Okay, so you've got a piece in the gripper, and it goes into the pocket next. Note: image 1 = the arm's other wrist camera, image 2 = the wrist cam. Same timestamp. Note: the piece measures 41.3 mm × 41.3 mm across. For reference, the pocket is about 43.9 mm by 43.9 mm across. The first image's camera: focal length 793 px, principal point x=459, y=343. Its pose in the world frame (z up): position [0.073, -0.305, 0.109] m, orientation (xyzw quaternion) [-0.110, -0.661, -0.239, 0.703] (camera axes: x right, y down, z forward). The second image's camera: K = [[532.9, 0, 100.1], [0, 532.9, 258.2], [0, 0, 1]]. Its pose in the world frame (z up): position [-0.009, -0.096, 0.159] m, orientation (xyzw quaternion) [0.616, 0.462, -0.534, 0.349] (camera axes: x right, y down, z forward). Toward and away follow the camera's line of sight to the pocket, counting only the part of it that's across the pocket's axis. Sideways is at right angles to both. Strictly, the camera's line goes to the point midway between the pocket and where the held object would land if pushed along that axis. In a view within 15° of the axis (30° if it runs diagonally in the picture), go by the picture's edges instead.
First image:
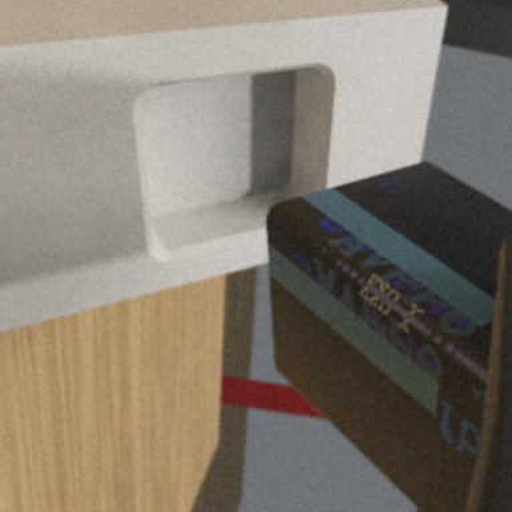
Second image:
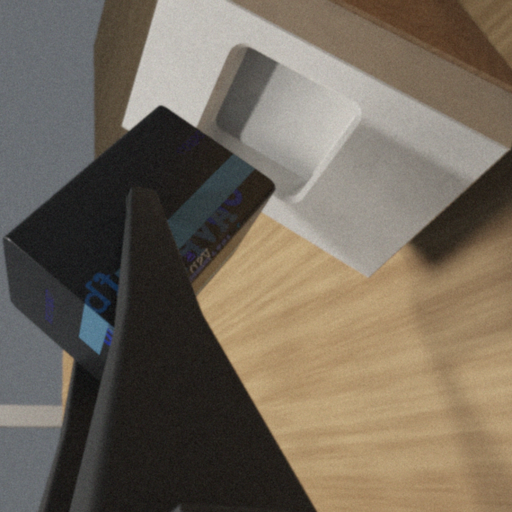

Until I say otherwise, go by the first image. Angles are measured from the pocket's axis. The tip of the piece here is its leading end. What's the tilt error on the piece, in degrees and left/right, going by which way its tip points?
9.3° left

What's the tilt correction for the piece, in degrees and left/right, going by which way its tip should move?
9.3° right

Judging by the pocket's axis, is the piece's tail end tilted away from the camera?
no

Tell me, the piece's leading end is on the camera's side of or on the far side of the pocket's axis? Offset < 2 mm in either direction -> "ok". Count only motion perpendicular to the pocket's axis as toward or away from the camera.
far side

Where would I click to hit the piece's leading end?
x=354, y=267

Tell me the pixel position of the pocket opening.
x=241, y=165

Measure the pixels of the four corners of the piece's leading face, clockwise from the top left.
x=264, y=206, x=434, y=157, x=421, y=314, x=275, y=376

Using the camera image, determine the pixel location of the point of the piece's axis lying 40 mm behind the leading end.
x=479, y=363

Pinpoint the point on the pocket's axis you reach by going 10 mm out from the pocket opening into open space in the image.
x=260, y=188

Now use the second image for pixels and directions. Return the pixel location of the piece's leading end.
x=197, y=185

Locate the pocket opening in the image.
x=267, y=129

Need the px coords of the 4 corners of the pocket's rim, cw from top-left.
x=238, y=44, x=360, y=110, x=292, y=202, x=194, y=143

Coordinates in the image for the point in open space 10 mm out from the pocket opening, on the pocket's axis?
x=256, y=142

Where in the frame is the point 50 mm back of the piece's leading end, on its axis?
x=90, y=292

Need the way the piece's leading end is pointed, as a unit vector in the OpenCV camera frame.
[0.65, -0.64, 0.41]

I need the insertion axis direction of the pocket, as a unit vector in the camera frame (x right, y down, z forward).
[0.56, -0.61, 0.56]

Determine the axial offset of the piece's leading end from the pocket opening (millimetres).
43 mm

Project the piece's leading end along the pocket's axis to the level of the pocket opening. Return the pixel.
x=253, y=120

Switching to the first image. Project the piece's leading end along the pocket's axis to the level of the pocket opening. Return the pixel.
x=264, y=161

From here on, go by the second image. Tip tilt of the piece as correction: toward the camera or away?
As correction, the tip should be tilted 9.5° away from the camera.

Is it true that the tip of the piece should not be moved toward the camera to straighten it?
Yes

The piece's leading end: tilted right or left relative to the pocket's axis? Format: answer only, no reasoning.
right

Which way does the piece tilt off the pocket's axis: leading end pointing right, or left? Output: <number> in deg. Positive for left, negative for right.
-3.8

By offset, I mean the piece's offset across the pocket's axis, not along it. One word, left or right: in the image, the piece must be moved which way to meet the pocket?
right
